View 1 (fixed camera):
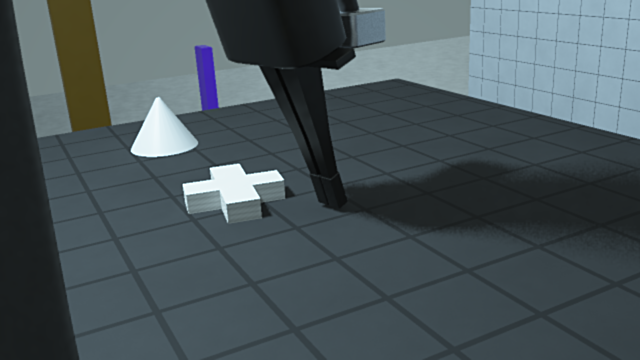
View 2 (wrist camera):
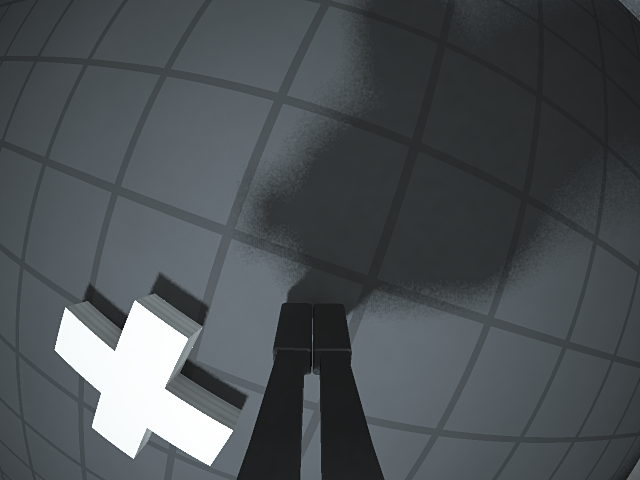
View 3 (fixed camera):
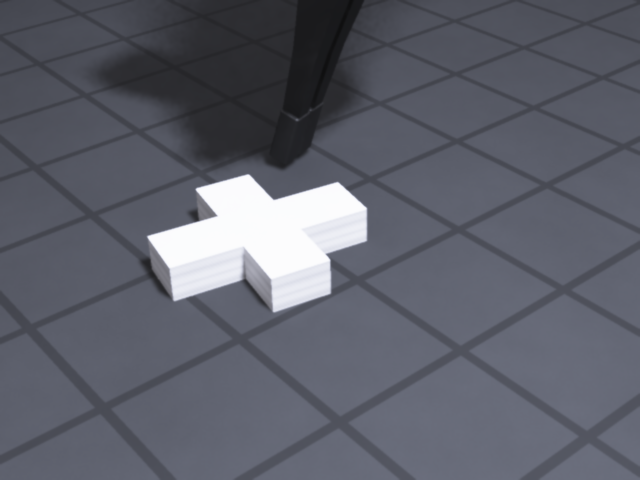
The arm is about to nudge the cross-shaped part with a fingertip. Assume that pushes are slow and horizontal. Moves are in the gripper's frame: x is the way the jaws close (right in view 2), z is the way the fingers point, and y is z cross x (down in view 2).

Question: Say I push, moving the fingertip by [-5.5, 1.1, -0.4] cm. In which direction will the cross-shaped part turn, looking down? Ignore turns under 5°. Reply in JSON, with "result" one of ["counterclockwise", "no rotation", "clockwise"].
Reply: {"result": "counterclockwise"}

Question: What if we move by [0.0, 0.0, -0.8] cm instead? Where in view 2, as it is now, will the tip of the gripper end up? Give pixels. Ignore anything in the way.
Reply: [312, 328]
